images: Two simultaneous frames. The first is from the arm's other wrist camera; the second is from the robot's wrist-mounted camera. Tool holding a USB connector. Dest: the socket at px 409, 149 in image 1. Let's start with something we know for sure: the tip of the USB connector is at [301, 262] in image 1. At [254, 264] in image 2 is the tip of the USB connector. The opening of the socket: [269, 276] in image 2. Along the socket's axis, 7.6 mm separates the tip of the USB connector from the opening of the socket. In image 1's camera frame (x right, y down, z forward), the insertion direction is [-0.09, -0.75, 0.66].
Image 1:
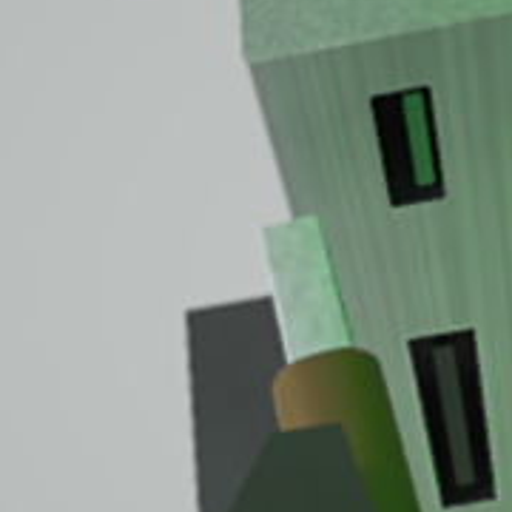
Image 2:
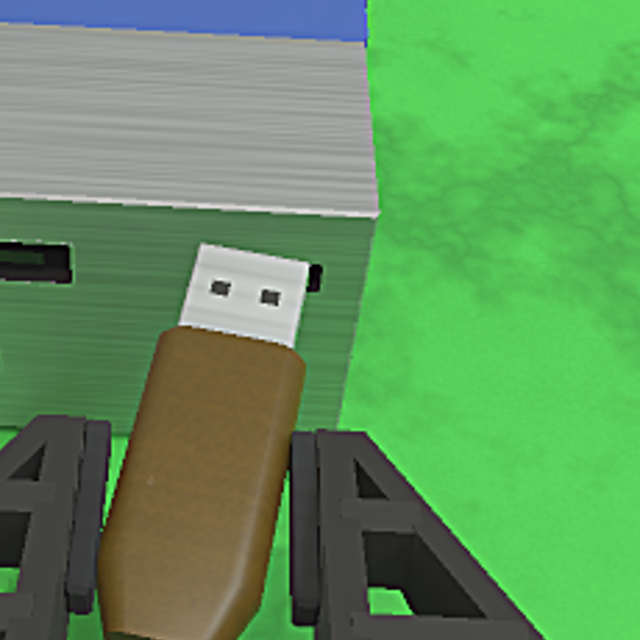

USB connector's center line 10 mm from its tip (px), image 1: [329, 374]
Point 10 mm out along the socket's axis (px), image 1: [426, 240]
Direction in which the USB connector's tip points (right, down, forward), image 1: [-0.22, -0.82, 0.53]
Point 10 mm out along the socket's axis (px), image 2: [269, 340]
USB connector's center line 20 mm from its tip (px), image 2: [216, 419]
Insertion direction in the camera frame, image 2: [0.05, -0.71, 0.70]
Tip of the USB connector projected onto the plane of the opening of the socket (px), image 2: [254, 216]
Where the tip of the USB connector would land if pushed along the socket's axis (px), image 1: [295, 193]

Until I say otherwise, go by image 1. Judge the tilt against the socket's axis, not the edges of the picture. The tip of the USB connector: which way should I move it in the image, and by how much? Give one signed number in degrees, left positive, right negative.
-6.6°

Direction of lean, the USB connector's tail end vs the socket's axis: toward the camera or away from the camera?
Away

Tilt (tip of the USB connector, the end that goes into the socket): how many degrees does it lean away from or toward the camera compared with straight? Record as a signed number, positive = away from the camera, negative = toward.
-9.3°

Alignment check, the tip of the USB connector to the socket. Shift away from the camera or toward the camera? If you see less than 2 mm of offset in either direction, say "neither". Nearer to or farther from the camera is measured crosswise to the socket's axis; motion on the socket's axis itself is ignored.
Toward
